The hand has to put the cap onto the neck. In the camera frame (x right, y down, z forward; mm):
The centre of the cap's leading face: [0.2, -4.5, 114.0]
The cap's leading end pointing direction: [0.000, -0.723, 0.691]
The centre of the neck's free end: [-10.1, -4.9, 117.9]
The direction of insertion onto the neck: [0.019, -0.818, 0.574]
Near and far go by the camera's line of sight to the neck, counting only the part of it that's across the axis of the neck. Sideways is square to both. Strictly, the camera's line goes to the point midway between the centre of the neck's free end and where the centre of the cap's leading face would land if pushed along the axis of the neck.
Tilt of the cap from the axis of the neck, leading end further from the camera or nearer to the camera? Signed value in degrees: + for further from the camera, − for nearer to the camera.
9
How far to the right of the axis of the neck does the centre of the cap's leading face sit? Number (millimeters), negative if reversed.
10
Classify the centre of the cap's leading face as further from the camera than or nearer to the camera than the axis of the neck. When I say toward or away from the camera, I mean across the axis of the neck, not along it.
nearer
